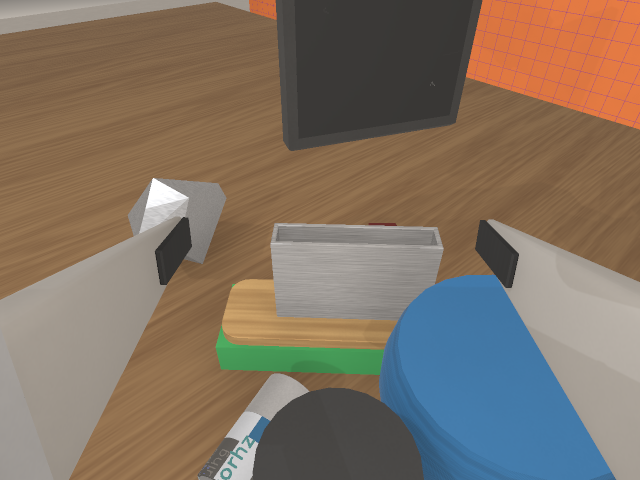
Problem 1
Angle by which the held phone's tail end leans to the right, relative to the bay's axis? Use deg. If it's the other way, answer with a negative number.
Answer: 0

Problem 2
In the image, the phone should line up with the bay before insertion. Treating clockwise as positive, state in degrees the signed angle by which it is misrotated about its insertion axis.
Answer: -22°

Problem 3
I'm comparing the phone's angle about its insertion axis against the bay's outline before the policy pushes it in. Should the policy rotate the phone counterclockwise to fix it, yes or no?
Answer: No.

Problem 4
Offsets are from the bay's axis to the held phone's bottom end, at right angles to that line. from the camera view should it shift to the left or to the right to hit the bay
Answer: to the left

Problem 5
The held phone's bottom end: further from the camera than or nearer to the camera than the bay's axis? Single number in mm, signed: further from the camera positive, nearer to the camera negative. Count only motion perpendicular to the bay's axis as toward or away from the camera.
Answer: 0

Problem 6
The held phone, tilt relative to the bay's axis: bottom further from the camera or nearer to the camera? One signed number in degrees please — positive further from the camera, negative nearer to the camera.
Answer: 0
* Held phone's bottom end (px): (372, 135)
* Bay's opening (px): (356, 234)
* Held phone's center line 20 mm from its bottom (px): (377, 81)
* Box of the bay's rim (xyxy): [275, 225, 438, 244]
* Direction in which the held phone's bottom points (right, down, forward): [-0.01, 0.77, 0.64]

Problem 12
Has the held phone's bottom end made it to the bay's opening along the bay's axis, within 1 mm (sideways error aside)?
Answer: No
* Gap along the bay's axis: 48 mm
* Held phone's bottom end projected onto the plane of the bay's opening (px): (363, 235)
